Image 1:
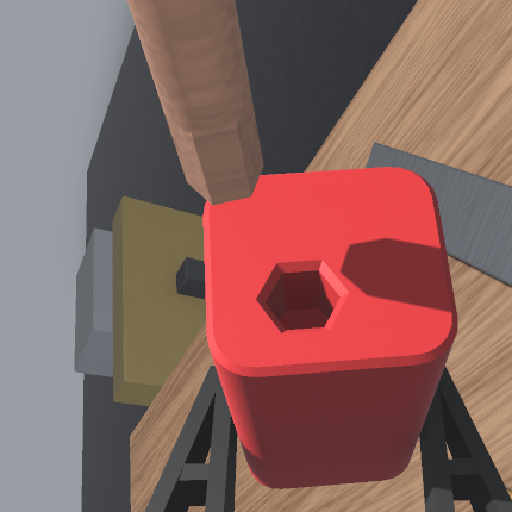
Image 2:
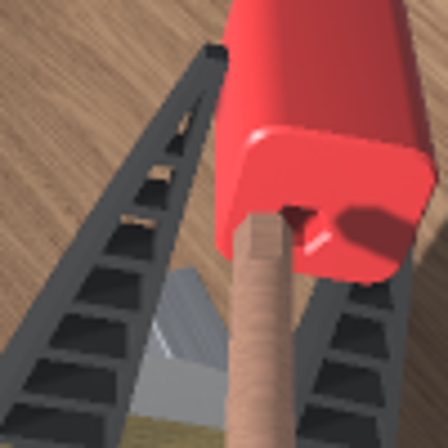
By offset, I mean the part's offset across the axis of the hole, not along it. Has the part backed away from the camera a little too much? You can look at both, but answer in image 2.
No

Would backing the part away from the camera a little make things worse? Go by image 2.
No

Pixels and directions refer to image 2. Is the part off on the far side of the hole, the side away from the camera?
No

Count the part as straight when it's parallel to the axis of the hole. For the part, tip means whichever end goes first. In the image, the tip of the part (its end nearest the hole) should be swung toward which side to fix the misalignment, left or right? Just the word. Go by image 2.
left

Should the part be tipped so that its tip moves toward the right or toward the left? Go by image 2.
Its tip should move toward the left.

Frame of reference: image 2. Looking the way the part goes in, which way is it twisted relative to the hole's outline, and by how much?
Counterclockwise, 9°

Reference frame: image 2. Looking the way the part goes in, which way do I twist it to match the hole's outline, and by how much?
Clockwise, 9°

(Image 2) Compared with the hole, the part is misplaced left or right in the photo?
Left

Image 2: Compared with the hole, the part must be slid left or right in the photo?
Right
